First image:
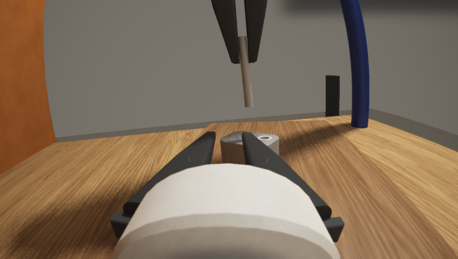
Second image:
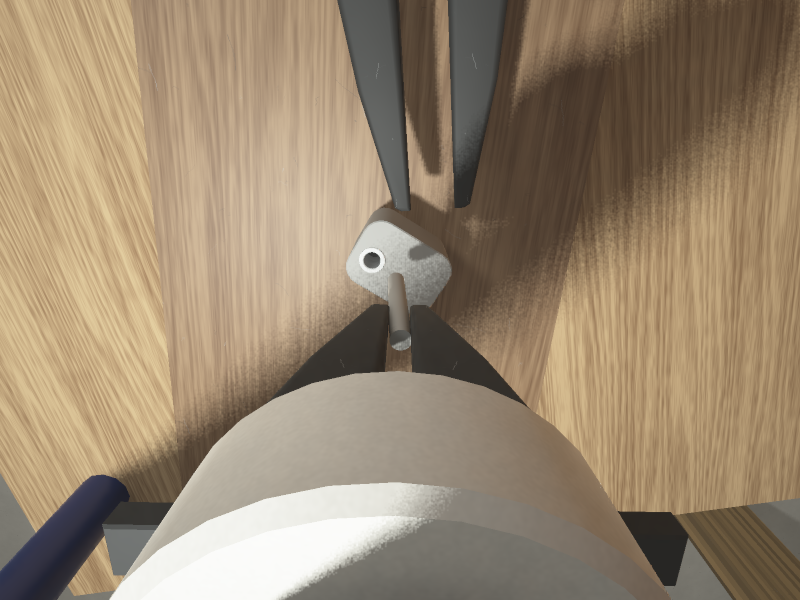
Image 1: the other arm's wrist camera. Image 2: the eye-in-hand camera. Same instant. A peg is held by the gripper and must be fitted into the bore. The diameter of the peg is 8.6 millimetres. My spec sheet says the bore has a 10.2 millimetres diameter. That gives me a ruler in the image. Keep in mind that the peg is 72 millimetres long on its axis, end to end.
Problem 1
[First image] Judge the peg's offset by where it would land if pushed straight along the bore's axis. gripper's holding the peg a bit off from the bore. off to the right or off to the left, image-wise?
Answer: to the left
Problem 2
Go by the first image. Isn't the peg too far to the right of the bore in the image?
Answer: No
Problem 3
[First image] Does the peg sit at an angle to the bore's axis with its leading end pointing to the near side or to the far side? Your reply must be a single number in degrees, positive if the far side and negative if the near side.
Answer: -1.0
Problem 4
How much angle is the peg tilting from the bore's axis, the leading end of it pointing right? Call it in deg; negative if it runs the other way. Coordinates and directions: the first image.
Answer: 2.4
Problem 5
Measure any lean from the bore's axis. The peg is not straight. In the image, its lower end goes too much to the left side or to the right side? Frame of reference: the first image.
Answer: right
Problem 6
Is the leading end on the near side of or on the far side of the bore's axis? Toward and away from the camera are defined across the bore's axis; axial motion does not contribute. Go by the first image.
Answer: Far side
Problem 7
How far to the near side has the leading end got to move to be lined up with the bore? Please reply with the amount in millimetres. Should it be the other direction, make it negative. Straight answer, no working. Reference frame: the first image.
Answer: 1.2
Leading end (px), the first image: x=249, y=106
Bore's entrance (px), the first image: x=264, y=137
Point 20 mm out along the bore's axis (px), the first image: x=263, y=119
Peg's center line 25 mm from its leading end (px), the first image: x=246, y=82
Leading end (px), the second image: x=395, y=280
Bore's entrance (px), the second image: x=372, y=260
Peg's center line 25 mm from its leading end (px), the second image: x=397, y=296
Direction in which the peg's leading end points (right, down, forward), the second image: [-0.03, -0.35, 0.93]
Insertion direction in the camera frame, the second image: [0.01, -0.34, 0.94]
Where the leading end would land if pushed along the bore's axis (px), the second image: x=396, y=263
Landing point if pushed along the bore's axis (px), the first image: x=250, y=137
